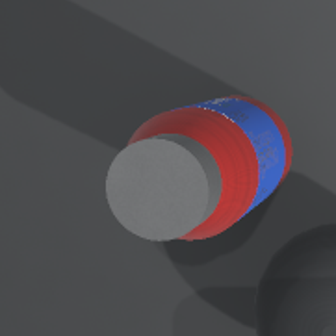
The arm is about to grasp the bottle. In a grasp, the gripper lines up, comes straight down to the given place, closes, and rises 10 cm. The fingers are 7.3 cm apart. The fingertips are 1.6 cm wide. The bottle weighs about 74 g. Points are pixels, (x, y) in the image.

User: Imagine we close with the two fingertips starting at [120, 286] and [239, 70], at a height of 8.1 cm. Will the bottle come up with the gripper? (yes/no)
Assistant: yes
